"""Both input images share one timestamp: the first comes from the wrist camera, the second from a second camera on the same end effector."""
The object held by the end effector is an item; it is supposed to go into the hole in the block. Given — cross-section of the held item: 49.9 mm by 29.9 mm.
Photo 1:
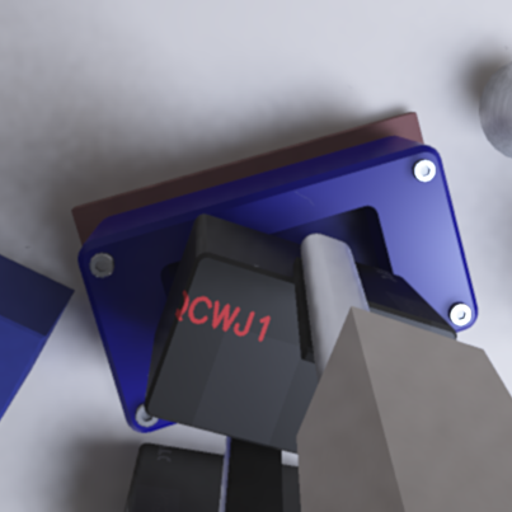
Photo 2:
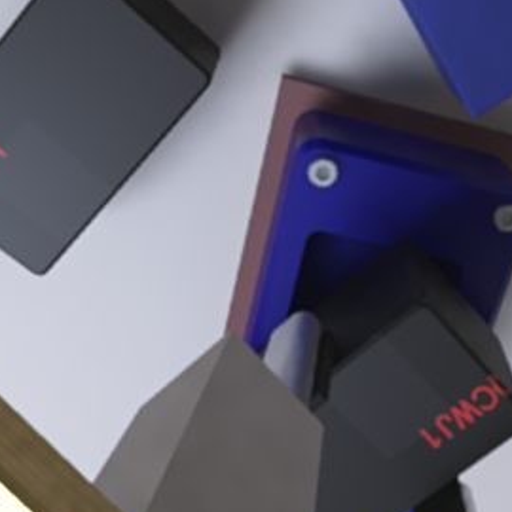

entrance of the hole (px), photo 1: (286, 298)
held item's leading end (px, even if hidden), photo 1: (282, 308)
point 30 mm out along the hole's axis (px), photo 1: (305, 354)
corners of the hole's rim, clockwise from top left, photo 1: (157, 267), (375, 202), (407, 328), (195, 396)
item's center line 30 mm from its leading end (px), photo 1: (306, 370)
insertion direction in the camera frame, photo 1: [-0.13, -0.06, 0.99]
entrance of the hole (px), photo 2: (354, 365)
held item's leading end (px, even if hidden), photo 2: (355, 367)
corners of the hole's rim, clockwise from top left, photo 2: (308, 227), (467, 264), (394, 484), (250, 458)
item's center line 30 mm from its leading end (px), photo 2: (363, 450)
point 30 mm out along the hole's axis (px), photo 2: (366, 443)
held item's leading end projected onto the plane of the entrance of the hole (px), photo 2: (354, 358)
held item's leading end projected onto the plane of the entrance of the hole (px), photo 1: (281, 302)

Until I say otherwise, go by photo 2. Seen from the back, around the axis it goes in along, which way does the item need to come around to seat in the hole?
Counterclockwise

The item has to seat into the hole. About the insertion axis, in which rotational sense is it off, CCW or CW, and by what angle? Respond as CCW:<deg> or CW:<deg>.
CW:35

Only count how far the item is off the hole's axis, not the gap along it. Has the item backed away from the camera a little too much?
No

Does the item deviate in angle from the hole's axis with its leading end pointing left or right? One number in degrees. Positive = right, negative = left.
1

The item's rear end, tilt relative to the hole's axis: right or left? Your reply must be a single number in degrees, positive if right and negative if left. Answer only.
-1

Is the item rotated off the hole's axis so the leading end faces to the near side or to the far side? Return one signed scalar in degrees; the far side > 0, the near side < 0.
-1

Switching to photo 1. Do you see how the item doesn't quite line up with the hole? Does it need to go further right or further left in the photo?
It needs to go further right.
